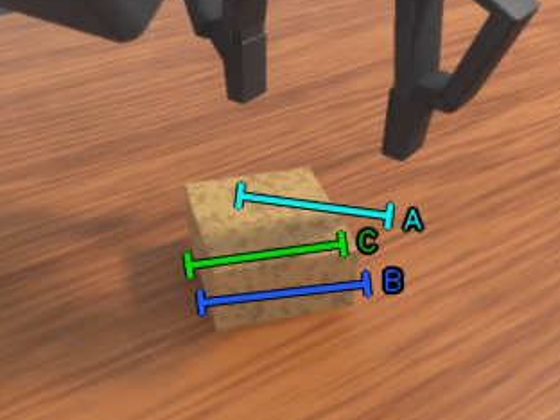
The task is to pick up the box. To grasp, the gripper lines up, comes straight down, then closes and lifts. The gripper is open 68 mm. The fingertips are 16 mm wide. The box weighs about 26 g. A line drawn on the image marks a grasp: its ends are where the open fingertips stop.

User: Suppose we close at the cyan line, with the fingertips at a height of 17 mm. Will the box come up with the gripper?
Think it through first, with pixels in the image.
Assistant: Open fingertips: (239, 195) and (389, 216)
Way in: a finger hits the box at (232, 181).
Answer: No.
